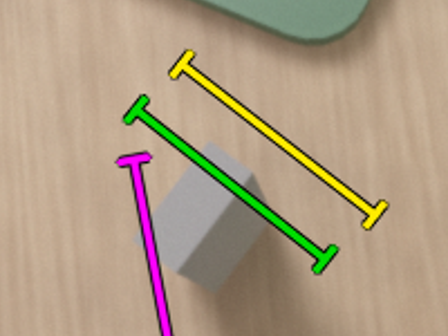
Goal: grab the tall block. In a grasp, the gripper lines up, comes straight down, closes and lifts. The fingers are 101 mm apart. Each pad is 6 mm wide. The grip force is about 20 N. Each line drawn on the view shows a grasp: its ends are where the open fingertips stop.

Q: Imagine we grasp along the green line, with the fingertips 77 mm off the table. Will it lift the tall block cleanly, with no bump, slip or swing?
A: Yes
